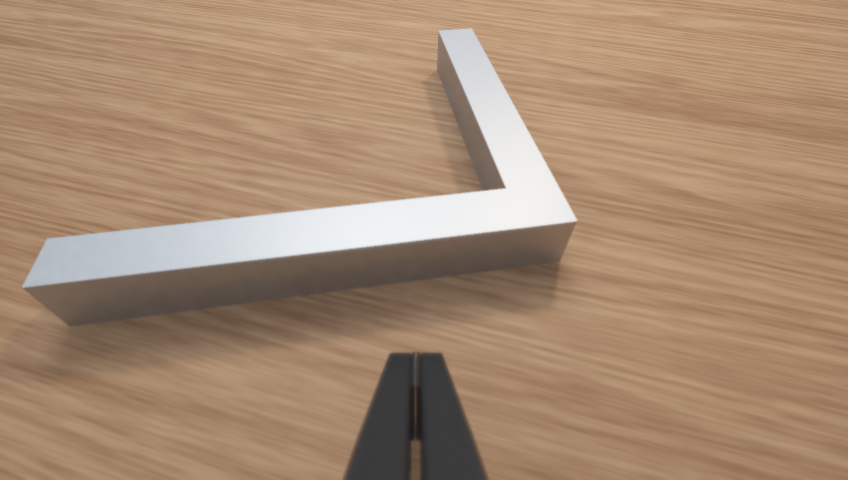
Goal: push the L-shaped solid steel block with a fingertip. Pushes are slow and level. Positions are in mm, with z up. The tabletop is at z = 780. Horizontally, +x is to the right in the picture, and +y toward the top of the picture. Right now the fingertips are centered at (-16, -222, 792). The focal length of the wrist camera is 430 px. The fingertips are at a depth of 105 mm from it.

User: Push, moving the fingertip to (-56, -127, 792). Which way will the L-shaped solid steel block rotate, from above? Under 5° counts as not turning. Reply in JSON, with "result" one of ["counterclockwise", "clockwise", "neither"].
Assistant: {"result": "clockwise"}
